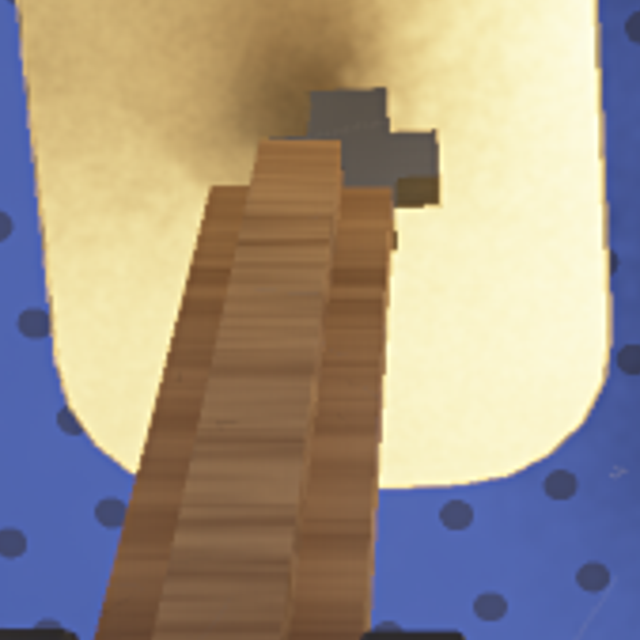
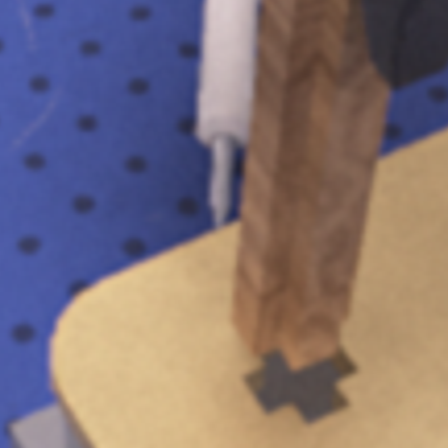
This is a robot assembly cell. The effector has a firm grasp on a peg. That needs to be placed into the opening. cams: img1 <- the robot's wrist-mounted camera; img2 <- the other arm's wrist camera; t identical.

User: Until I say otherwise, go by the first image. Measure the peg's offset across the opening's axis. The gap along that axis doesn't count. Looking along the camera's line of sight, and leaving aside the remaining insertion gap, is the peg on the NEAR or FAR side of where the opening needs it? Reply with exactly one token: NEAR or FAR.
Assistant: FAR
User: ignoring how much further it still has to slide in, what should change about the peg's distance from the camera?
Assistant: make it closer
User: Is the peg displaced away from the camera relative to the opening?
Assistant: Yes
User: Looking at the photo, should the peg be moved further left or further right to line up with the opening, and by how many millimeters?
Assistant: Further right, 3 mm
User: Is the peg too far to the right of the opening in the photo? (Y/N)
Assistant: N
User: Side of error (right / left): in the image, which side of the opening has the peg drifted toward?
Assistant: Left
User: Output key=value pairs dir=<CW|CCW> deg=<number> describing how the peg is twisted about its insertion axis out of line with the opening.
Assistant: dir=CW deg=4
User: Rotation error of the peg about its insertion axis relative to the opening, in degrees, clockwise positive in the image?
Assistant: +4
